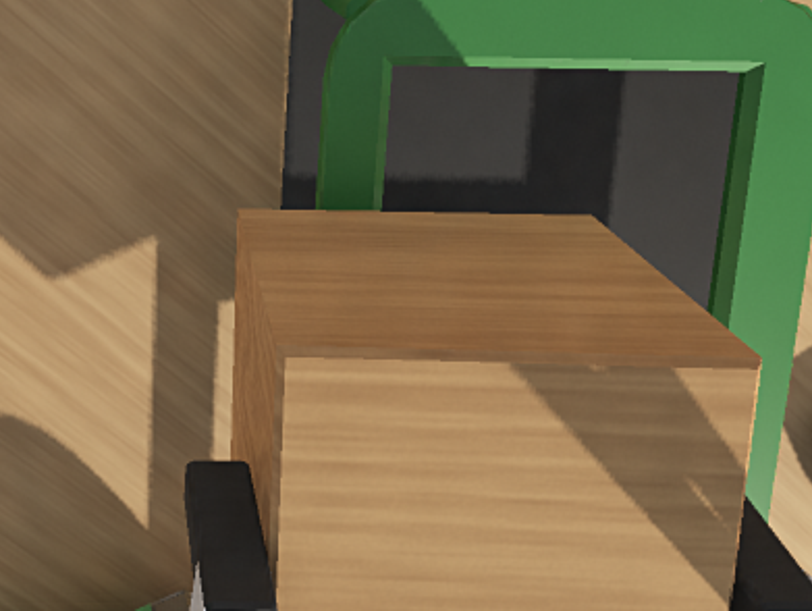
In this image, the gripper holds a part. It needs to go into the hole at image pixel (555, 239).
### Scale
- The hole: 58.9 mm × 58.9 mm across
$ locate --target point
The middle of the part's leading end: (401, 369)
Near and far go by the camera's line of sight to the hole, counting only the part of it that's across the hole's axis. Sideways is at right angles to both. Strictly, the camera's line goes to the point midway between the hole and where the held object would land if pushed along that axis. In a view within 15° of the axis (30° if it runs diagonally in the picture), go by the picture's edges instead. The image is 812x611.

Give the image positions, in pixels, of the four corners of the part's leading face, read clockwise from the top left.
(242, 212), (582, 218), (554, 520), (233, 509)
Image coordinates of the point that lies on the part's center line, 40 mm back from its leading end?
(492, 549)
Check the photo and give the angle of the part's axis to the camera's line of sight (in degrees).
34 deg
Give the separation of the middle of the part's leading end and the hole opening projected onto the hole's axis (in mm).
7 mm
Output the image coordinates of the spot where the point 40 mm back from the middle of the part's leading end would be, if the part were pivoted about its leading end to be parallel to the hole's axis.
(510, 549)
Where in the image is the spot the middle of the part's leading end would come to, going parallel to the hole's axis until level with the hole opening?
(389, 348)
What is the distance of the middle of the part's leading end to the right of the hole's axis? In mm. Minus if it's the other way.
-34
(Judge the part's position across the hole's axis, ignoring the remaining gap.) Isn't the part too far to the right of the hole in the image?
No
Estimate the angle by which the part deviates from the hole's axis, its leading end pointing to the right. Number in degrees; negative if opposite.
2
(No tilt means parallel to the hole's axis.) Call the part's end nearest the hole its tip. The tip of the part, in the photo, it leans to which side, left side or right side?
right
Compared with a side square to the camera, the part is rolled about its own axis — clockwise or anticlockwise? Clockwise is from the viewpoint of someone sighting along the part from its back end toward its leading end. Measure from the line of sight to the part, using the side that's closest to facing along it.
Clockwise
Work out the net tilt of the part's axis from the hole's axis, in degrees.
3 deg
